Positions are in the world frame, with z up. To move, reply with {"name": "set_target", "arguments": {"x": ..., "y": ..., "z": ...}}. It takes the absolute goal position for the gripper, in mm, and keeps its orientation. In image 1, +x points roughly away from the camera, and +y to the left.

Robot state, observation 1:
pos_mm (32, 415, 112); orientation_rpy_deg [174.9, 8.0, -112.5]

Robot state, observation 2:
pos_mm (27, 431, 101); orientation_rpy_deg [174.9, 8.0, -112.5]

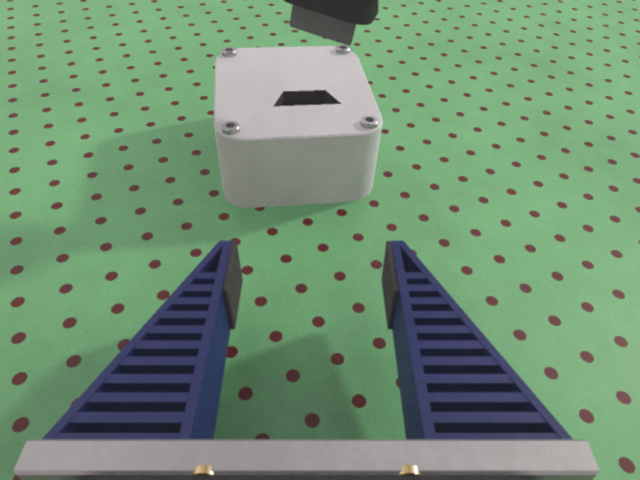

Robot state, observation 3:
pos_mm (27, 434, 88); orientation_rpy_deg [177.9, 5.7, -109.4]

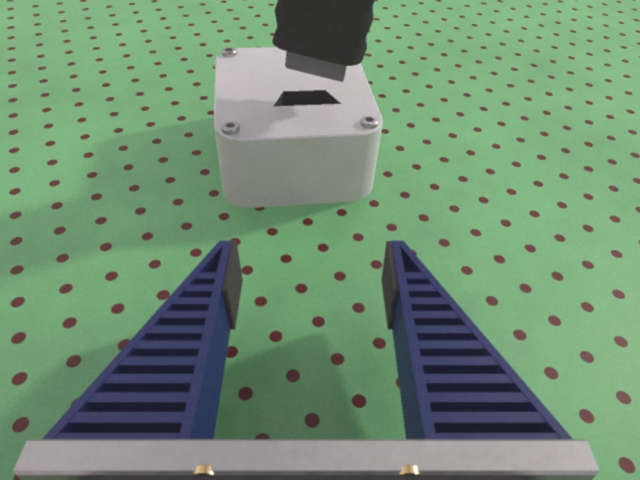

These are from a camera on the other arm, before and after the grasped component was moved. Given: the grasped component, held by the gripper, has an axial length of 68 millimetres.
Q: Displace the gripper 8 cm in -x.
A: {"name": "set_target", "arguments": {"x": -53, "y": 434, "z": 88}}
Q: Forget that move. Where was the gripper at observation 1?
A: (32, 415, 112)
